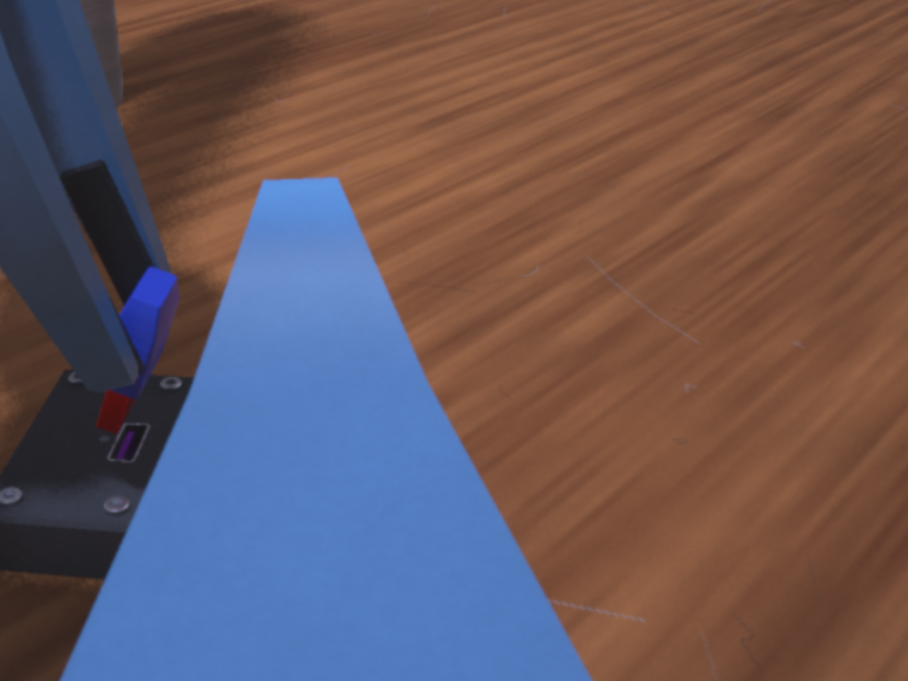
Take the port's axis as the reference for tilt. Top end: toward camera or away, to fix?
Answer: away
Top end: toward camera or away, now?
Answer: toward
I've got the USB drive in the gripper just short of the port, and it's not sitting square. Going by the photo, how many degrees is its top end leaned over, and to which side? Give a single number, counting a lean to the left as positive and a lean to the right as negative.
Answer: -17.7°
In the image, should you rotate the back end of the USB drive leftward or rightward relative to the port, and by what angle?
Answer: Leftward, 17.7°
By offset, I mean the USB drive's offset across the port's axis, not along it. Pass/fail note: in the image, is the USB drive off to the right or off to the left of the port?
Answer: Off to the left
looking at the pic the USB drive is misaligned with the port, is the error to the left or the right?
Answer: to the left
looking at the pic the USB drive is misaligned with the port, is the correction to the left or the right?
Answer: to the right
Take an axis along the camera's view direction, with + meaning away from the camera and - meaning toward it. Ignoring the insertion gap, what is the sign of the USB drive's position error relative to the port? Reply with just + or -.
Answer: -
